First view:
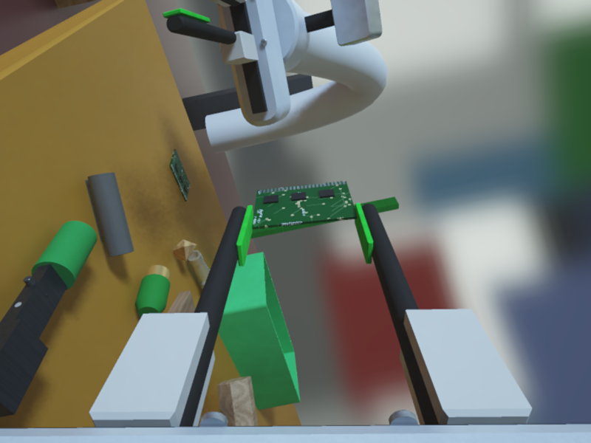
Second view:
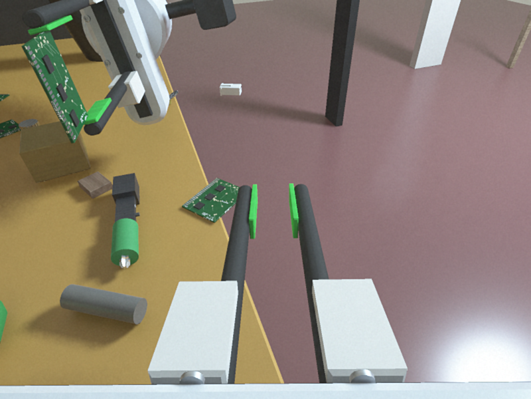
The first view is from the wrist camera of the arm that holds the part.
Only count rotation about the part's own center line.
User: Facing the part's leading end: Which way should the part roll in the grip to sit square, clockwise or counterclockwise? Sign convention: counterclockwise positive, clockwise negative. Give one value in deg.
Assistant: +4.4
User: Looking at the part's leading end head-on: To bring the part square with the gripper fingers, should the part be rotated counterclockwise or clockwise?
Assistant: counterclockwise
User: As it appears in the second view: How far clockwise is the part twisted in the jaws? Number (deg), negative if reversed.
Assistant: +4.4
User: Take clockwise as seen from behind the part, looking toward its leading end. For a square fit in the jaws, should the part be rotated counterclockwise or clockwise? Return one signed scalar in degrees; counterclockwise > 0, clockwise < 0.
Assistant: -4.4
